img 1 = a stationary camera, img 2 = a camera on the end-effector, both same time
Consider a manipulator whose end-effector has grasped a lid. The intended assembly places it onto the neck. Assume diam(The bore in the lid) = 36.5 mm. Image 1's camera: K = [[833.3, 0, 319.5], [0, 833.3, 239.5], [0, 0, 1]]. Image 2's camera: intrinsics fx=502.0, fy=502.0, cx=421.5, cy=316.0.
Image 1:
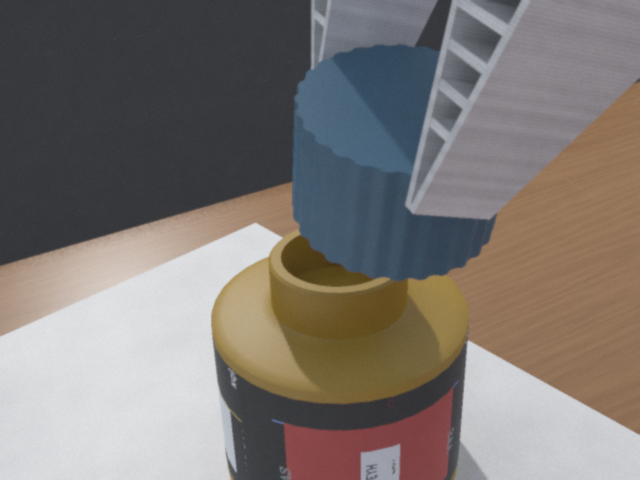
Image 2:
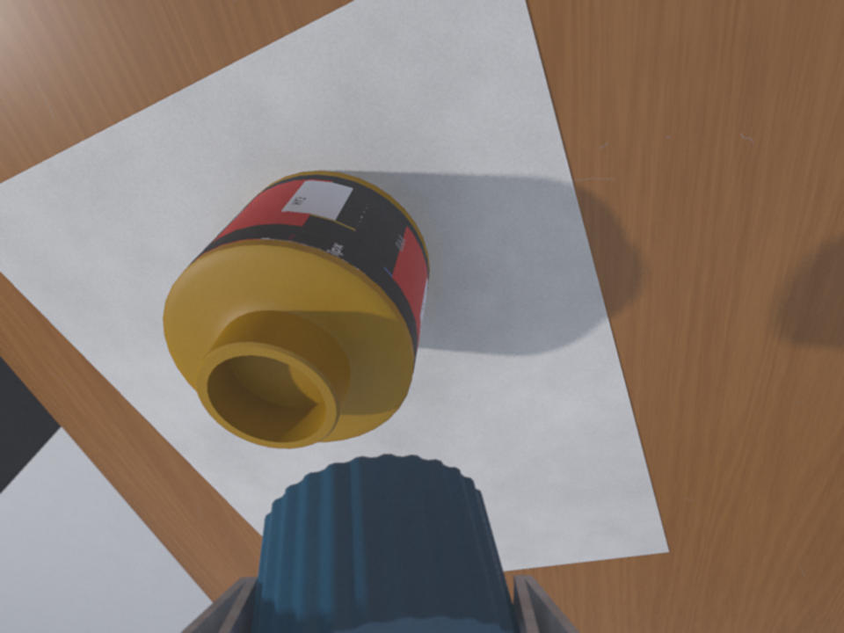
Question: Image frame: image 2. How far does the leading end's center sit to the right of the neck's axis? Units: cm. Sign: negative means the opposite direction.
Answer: 3.04

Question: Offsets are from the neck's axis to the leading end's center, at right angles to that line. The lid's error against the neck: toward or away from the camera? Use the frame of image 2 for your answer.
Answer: Toward

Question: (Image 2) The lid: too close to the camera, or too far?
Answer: Too close
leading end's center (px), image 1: x=392, y=207
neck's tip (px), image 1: x=338, y=254
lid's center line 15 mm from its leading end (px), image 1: x=400, y=149
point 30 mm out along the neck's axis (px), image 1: x=336, y=146
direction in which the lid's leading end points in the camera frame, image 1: [-0.04, 0.72, 0.69]
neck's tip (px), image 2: x=266, y=401
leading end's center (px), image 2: x=377, y=525
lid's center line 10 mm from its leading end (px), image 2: x=381, y=578
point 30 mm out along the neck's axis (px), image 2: x=212, y=512
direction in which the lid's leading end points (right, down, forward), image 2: [-0.15, -0.58, 0.80]
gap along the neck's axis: 2.97 cm
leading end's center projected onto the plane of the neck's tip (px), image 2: x=398, y=410
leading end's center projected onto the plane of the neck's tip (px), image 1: x=390, y=325
